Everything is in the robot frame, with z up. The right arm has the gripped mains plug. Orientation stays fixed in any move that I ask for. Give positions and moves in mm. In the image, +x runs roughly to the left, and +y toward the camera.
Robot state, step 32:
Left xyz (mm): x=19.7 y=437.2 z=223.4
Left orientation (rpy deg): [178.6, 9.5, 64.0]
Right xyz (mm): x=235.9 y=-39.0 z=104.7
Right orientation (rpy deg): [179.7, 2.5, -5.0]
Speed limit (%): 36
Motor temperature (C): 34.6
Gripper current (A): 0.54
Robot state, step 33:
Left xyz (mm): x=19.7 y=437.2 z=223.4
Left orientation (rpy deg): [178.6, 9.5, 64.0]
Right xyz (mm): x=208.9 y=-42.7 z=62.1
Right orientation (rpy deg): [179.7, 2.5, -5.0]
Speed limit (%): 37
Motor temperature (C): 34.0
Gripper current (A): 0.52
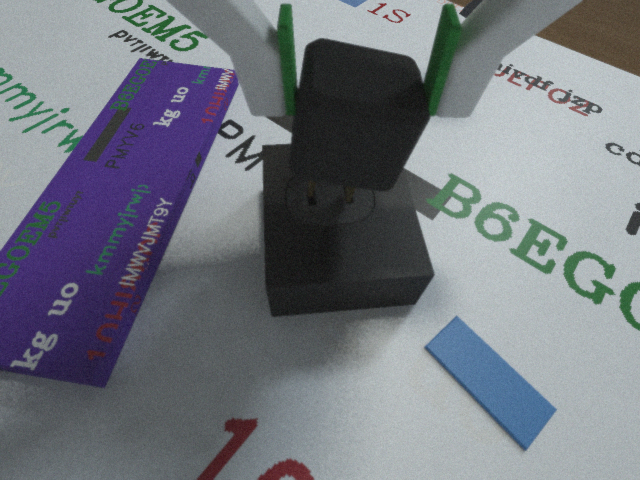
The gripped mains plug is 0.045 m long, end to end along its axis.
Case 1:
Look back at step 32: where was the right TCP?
x=235.9 y=-39.0 z=104.7

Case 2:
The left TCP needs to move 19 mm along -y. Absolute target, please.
x=19.7 y=418.2 z=223.4

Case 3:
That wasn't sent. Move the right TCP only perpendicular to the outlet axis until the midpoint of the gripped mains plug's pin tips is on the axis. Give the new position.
x=208.3 y=-43.5 z=62.1
